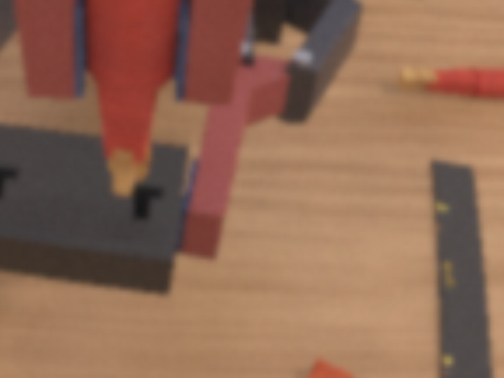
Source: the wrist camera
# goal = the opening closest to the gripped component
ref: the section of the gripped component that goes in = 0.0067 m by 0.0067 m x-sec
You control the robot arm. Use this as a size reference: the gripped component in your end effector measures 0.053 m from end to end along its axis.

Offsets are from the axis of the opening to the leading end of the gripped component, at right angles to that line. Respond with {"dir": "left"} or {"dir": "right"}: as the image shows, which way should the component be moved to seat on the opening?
{"dir": "right"}

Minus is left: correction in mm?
2.9 mm

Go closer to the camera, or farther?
Farther.

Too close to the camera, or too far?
Too close.
